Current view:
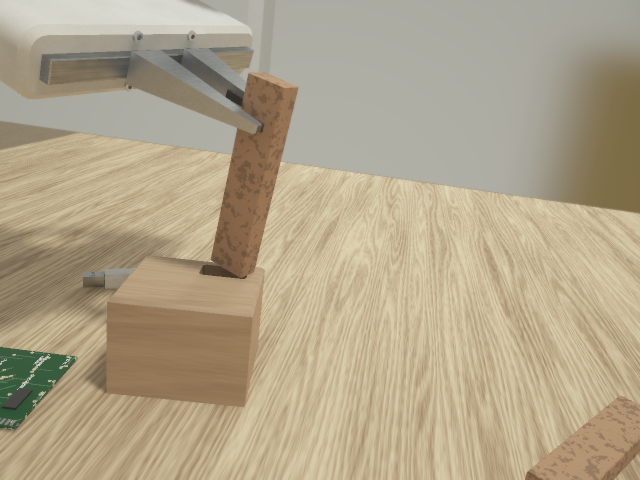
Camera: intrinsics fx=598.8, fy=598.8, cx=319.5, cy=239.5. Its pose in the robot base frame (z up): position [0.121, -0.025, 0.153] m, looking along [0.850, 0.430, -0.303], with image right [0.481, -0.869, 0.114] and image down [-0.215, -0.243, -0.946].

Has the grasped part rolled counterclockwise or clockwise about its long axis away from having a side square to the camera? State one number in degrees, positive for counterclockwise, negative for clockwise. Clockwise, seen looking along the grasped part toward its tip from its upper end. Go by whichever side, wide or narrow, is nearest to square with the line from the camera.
-34
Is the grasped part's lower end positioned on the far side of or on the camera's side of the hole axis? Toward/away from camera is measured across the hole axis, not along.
far side
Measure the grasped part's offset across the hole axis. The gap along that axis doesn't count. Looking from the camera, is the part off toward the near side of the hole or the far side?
Far side
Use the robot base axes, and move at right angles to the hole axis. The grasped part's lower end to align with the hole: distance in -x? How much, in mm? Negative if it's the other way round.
4.5
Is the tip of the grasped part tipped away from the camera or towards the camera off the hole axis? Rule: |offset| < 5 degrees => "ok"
away
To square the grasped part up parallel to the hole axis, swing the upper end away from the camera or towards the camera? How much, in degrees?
away, 9 degrees
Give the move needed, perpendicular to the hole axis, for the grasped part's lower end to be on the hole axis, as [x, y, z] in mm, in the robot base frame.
[-4.5, 1.3, 0.0]
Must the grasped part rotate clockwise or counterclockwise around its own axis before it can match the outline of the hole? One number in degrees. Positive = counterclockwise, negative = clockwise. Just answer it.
31
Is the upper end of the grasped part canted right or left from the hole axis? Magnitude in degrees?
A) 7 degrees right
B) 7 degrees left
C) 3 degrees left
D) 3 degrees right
A
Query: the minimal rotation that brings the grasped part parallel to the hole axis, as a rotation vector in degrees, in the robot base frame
[-11, 3, 0]
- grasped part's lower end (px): (232, 265)
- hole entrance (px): (224, 271)
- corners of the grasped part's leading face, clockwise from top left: (209, 259), (224, 253), (254, 271), (240, 278)
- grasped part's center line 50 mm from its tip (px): (253, 171)
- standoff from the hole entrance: 2.3 mm
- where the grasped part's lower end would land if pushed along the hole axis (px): (232, 269)
